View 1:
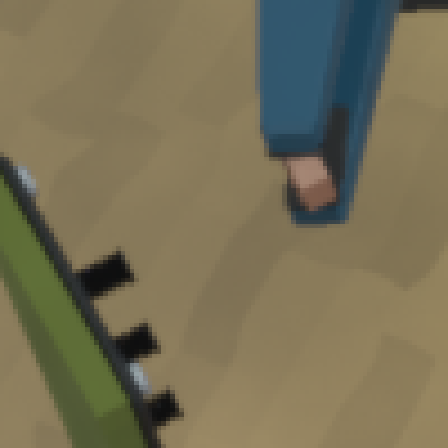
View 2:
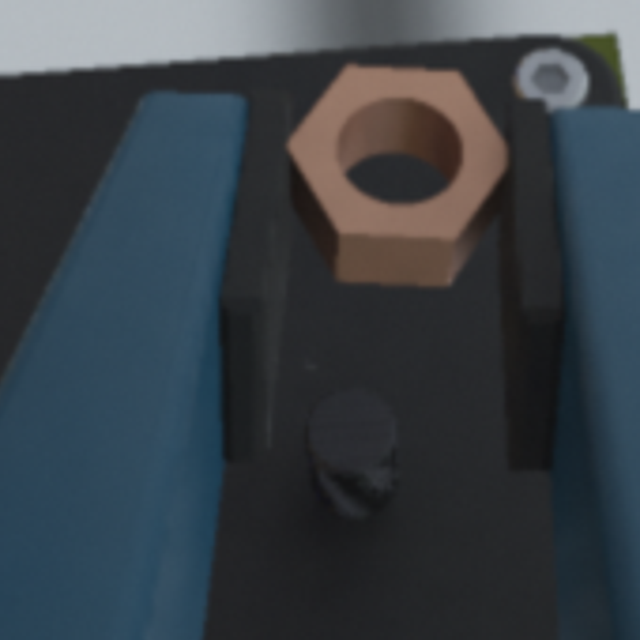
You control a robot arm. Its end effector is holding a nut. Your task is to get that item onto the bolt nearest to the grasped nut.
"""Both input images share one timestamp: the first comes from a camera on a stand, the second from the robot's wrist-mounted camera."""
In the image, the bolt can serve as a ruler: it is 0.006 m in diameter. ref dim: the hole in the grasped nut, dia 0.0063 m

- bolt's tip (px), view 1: (127, 265)
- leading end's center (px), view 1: (291, 179)
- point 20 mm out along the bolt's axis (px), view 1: (244, 207)
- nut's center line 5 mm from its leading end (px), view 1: (321, 165)
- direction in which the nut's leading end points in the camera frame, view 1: [-0.89, 0.44, -0.12]
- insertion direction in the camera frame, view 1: [-0.87, 0.45, -0.20]
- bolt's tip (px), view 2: (350, 429)
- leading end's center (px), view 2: (394, 203)
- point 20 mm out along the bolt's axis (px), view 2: (340, 296)
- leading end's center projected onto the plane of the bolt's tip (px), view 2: (397, 407)
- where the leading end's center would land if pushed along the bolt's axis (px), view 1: (127, 260)

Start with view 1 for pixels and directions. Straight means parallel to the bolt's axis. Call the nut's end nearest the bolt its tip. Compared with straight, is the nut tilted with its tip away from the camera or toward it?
It's tilted with its tip away from the camera.

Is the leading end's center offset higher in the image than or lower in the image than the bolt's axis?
higher

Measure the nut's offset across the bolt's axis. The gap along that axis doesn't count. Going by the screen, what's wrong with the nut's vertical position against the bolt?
It's high

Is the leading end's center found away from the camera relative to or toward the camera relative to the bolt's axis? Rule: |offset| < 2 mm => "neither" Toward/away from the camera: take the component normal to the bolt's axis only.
toward

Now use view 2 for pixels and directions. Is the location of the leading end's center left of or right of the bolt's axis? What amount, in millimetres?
right, 3.0 mm

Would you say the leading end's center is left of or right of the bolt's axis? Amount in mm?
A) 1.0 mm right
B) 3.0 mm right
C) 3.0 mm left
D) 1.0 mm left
B
